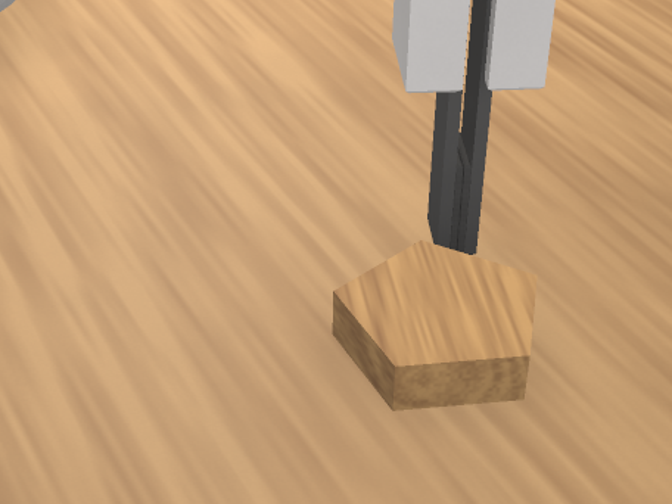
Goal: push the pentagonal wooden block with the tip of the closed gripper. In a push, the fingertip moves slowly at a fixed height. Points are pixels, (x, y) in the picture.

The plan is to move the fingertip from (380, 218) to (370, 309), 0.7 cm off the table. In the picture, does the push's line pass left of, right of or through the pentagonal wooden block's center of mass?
Left of it

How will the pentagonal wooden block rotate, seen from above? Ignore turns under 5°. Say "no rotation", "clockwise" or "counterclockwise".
counterclockwise
